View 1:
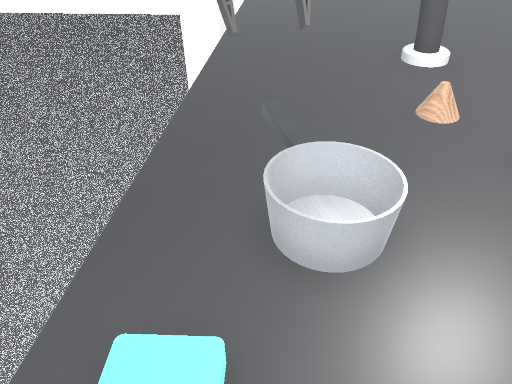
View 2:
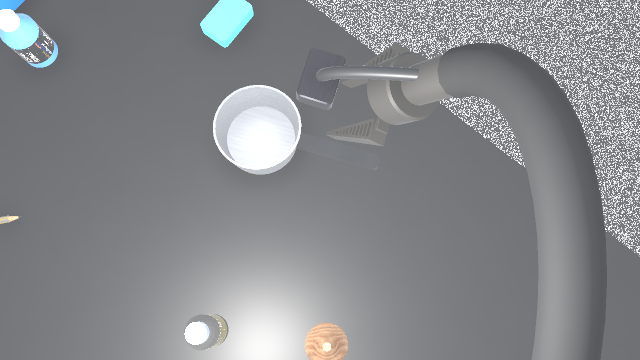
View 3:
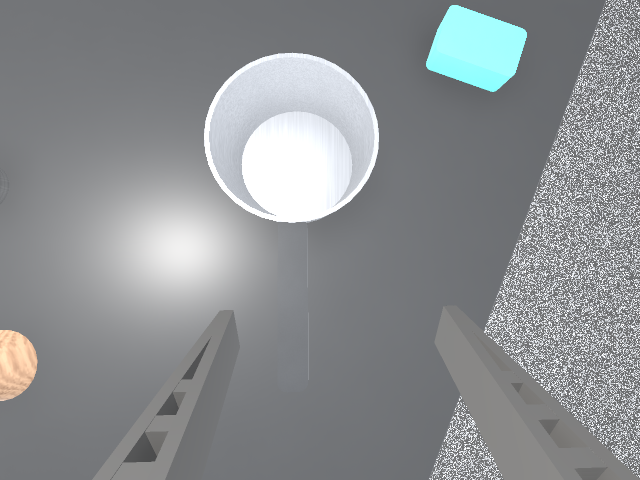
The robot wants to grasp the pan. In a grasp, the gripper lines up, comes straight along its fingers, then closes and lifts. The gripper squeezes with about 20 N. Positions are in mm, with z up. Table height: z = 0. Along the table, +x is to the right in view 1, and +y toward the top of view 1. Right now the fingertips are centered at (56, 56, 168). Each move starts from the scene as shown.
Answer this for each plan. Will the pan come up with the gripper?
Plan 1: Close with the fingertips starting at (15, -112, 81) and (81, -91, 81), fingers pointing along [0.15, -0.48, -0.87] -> No
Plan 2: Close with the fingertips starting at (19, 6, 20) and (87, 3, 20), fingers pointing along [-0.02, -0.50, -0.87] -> No
